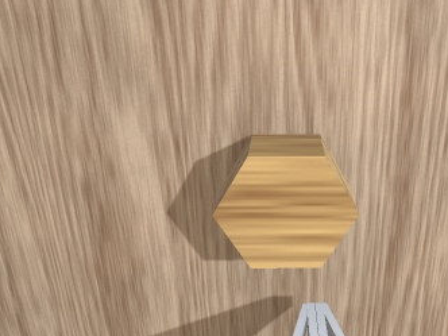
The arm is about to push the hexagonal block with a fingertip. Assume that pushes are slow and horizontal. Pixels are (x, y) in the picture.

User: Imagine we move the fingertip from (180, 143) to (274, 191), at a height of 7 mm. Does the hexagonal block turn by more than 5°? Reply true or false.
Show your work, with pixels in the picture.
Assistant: In the picture, it goes mostly right.
The center of mass is at (286, 200).
The push's line passes through the center of mass.
Pushing right, through the center of mass, slides it with almost no turn.
Answer: false
